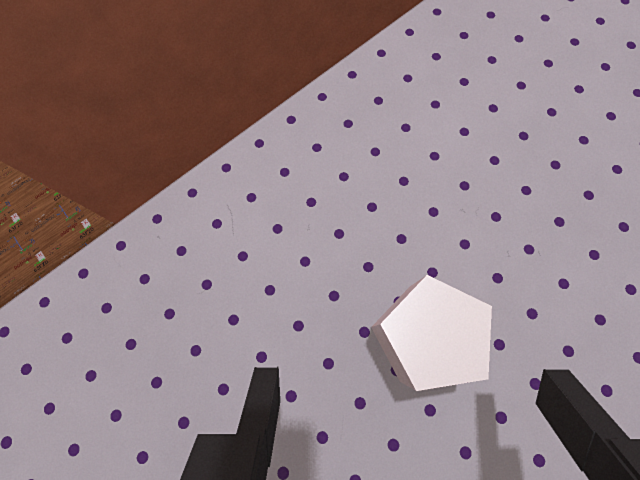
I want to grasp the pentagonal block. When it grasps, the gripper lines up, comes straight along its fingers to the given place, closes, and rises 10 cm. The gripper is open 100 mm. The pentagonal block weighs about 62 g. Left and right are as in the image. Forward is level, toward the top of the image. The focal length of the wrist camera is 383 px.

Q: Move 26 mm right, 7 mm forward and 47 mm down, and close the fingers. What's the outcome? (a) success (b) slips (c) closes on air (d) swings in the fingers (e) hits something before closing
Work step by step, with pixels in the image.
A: Open fingertips: (342, 360) and (540, 361)
Their height above the table: 12 mm
Way in: clear.
The fingers overlap it by 29 mm from their tips.
Width at the pads: 41 mm
Once gripped, the pads press on it about 20° from head-on.
Weight: about 62 g
Center of mass: (429, 334)
The pads can hold that.
Answer: a

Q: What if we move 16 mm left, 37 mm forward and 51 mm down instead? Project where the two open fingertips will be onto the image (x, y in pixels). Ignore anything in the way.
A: (264, 301) and (449, 302)

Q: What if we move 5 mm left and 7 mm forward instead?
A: (268, 365) and (524, 367)

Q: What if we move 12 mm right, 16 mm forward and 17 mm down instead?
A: (312, 341) and (541, 342)
